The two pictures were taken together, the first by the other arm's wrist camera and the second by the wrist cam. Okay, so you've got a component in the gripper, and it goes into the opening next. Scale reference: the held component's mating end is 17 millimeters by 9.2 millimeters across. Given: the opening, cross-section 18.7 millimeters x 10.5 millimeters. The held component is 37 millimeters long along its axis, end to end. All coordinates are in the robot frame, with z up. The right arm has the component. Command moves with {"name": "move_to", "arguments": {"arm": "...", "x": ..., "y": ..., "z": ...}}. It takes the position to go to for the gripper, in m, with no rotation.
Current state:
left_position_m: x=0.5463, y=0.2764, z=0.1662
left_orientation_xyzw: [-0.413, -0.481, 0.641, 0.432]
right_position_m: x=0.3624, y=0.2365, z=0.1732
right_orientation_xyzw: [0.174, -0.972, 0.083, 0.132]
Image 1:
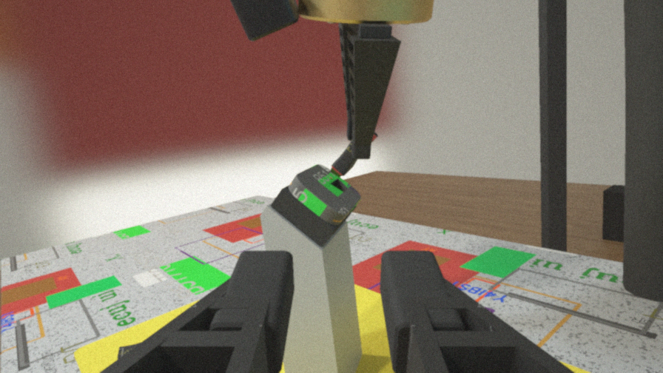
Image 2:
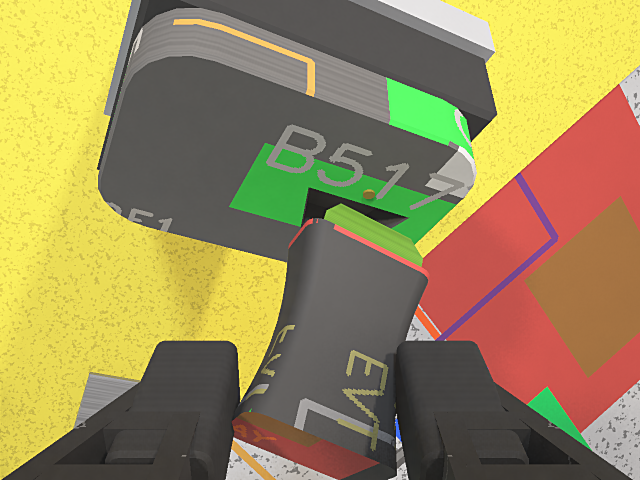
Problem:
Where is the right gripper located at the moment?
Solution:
x=0.3624, y=0.2365, z=0.1732
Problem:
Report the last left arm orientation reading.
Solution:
[-0.413, -0.481, 0.641, 0.432]
